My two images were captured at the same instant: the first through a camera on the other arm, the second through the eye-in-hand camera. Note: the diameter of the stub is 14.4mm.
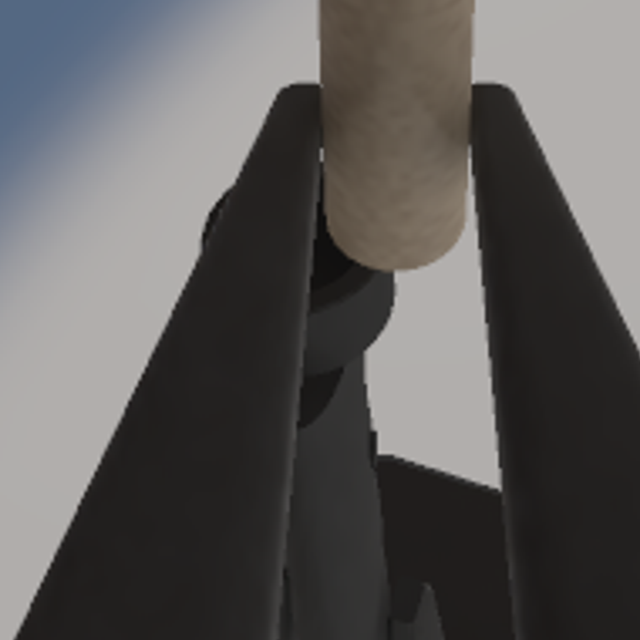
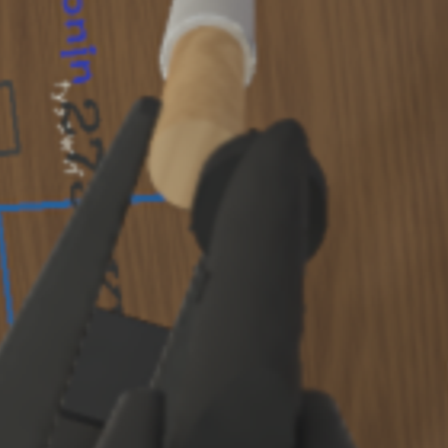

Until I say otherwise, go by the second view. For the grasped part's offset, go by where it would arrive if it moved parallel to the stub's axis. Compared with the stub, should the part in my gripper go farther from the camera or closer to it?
It should go closer to the camera.
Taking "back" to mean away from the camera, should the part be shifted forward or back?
forward
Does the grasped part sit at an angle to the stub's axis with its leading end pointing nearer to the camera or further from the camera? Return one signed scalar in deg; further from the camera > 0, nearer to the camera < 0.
0
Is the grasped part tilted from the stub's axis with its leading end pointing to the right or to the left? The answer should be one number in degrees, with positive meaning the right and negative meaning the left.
3
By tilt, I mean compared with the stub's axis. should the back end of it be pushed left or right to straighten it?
right
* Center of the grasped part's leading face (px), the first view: [295, 232]
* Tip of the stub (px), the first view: [396, 211]
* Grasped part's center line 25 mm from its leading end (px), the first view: [314, 382]
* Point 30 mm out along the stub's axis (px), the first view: [396, 387]
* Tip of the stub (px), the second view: [196, 165]
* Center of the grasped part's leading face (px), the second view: [261, 193]
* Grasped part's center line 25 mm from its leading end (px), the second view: [253, 260]
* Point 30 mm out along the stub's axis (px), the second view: [187, 241]
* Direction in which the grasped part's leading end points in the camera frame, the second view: [0.08, -0.25, 0.96]
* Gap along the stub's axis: 3.3 mm
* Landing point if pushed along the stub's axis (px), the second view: [261, 185]
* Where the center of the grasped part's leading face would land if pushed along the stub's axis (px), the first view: [294, 211]
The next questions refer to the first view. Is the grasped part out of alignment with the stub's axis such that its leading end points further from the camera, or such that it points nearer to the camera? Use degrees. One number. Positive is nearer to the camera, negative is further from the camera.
-1
